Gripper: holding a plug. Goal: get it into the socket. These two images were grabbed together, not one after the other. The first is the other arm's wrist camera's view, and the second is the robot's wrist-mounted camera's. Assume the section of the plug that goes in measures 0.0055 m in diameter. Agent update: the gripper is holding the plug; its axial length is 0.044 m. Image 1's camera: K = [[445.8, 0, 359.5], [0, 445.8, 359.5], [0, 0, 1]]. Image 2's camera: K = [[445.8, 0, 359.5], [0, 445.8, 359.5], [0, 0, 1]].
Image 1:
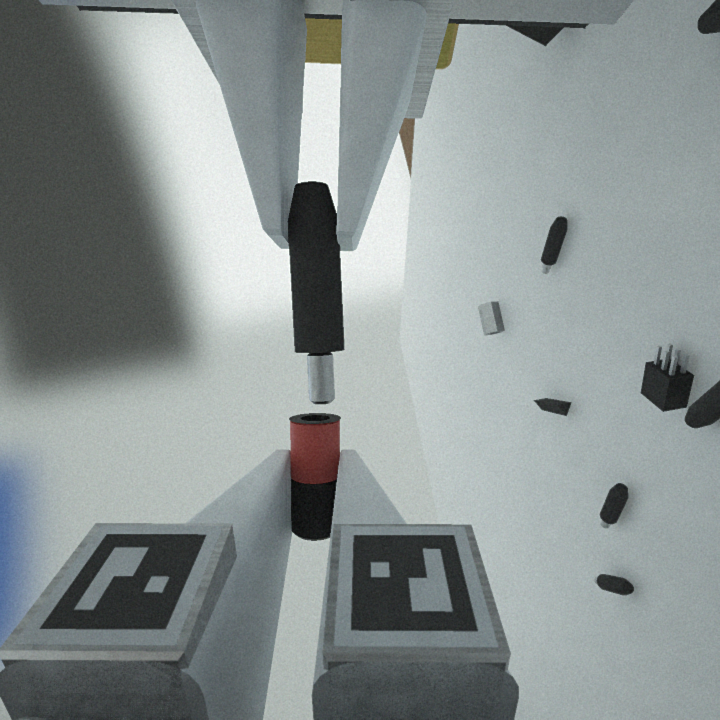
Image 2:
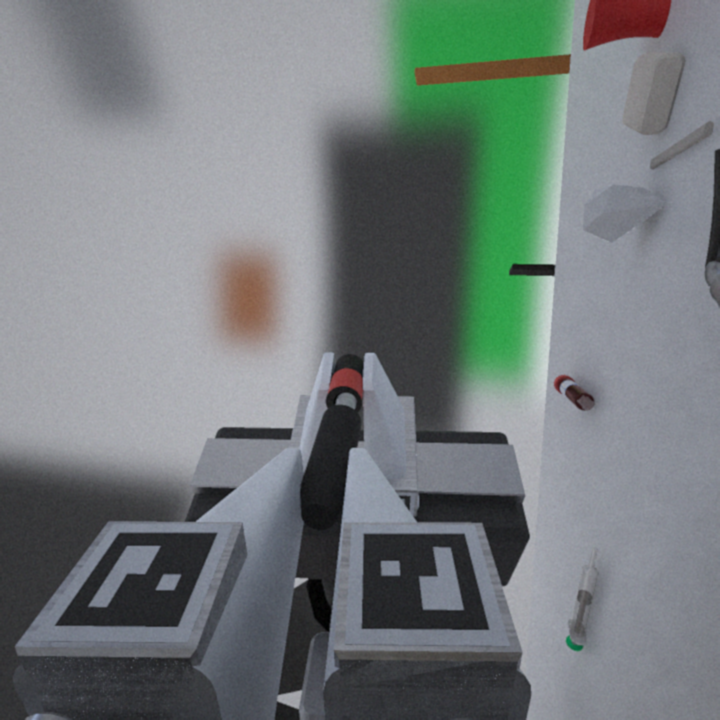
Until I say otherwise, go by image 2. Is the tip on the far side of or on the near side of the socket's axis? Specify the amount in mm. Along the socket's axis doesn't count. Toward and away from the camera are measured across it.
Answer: Near side, 2.6 mm
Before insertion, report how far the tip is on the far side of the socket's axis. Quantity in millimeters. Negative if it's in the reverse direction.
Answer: -2.6
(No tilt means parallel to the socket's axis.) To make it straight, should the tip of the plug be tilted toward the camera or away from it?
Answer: The tip should be tilted 2° away from the camera.
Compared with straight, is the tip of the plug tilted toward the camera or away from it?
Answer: The tip is tilted 2° toward the camera.
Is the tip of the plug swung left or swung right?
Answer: It's swung right.
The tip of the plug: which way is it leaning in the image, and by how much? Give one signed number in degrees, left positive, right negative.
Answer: -2°
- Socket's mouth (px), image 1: (315, 418)
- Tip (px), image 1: (322, 402)
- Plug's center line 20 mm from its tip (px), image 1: (317, 307)
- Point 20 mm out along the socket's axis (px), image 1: (314, 320)
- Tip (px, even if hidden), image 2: (347, 399)
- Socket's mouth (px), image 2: (343, 402)
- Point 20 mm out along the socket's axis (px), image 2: (336, 442)
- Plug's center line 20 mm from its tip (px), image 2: (336, 442)
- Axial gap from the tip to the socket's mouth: 2.8 mm
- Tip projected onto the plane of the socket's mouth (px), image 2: (347, 395)
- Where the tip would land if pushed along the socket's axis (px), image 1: (322, 415)
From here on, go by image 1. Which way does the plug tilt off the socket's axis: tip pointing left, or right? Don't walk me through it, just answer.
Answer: Right
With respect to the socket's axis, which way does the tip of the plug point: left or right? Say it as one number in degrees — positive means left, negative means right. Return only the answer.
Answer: -2
